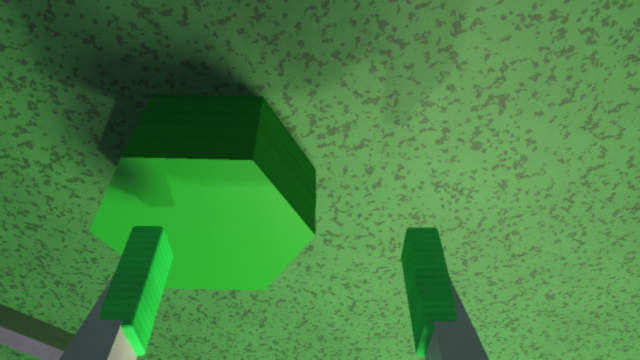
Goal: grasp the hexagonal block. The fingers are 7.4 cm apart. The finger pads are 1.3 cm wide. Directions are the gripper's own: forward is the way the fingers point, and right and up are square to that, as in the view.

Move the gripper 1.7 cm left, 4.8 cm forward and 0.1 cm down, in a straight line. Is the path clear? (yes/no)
no

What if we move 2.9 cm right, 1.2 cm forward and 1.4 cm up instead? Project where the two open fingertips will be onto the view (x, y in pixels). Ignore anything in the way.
(259, 185) and (494, 186)

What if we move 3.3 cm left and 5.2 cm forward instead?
(116, 139) and (302, 140)

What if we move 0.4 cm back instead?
(165, 252) and (405, 253)

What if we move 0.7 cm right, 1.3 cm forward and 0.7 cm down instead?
(201, 225) and (415, 226)

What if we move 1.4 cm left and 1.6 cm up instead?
(109, 207) and (361, 208)

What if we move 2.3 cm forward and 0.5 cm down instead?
(187, 200) and (393, 201)

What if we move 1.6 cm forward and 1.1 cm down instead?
(186, 226) and (393, 227)

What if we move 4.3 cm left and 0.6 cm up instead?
(24, 228) and (265, 229)
